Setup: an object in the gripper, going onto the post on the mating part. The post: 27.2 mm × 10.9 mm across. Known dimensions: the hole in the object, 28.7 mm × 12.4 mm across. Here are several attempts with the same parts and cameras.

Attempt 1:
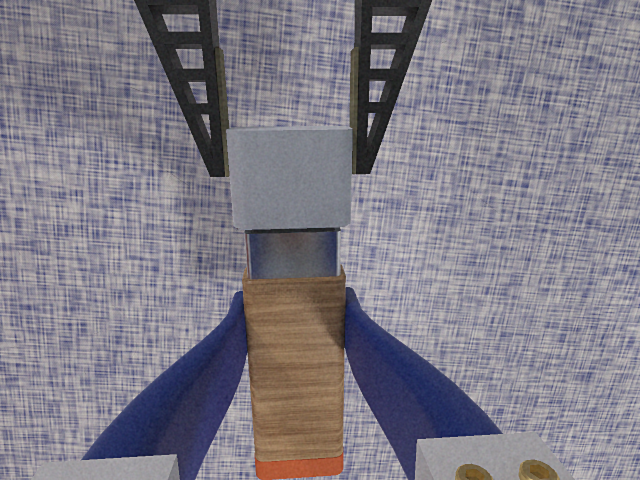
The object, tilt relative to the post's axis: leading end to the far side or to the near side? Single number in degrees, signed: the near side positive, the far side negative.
0.0
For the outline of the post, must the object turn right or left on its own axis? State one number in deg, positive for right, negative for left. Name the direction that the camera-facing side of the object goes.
0.0
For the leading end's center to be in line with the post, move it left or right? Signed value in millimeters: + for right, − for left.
0.0
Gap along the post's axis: 2.0 mm

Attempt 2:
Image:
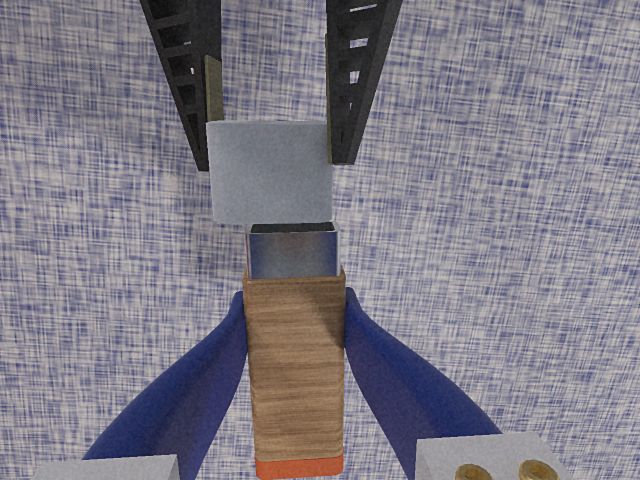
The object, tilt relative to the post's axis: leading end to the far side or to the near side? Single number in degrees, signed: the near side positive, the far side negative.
-0.4
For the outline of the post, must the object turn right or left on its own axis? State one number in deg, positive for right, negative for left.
-1.1
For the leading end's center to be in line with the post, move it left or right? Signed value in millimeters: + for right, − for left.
+5.3
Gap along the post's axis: 3.6 mm

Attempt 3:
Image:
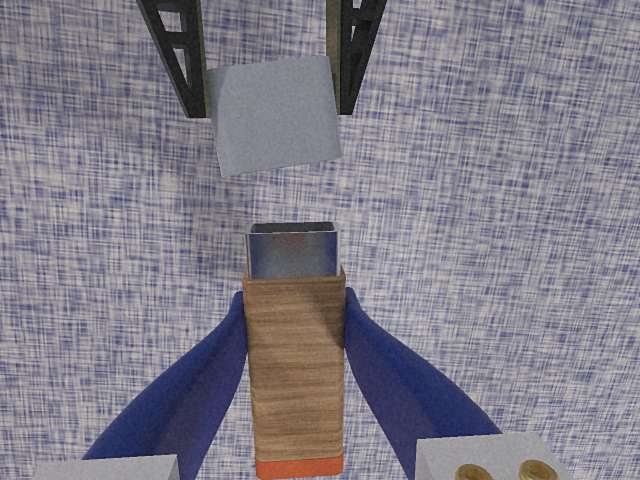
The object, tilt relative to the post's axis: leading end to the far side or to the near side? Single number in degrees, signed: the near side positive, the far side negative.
+8.3
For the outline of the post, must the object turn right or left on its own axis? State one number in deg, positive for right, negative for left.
-5.4
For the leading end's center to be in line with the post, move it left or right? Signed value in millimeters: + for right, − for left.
+2.4
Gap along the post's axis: 17.3 mm

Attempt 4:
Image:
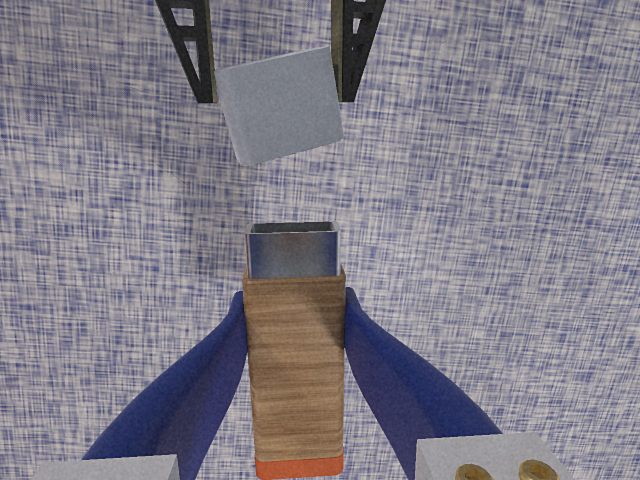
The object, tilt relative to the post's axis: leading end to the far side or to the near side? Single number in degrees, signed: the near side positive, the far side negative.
-7.7
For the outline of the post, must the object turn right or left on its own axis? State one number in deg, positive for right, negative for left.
-13.9
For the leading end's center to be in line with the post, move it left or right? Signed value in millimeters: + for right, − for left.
+0.1
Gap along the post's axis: 20.9 mm
